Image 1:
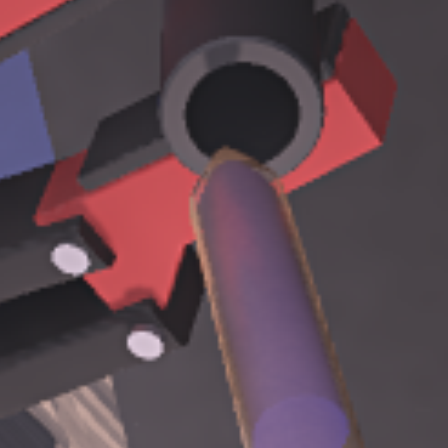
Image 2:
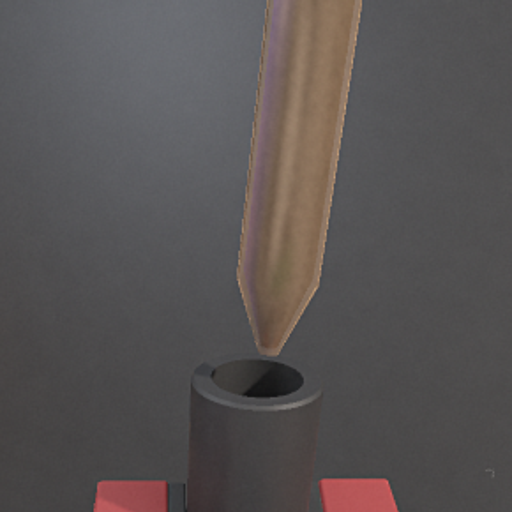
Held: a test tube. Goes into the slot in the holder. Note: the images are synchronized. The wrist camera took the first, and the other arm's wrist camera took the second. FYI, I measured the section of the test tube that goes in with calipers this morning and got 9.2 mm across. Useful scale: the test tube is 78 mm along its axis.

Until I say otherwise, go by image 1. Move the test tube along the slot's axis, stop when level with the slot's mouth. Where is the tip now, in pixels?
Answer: x=224, y=135
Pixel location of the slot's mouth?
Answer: x=242, y=116
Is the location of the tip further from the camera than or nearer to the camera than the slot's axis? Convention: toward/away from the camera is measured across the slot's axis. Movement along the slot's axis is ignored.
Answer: further
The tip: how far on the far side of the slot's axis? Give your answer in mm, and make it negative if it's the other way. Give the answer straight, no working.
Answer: 2.0
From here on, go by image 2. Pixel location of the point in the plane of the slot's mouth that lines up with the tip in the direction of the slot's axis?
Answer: x=265, y=386
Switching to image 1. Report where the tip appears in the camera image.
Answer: x=225, y=158
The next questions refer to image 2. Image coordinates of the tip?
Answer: x=268, y=352
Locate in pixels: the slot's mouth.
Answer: x=257, y=377
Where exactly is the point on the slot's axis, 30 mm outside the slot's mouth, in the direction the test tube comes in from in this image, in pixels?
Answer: x=278, y=105
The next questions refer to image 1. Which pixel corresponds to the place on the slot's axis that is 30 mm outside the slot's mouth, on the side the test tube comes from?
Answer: x=248, y=296
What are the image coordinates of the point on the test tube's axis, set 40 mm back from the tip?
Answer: x=294, y=412
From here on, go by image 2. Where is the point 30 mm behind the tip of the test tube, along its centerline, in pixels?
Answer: x=306, y=59
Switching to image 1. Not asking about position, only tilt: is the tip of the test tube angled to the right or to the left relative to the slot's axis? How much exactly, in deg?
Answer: left, 7 degrees
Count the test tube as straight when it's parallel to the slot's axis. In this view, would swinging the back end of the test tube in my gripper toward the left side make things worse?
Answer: No
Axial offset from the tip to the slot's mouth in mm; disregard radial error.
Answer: 4.3 mm
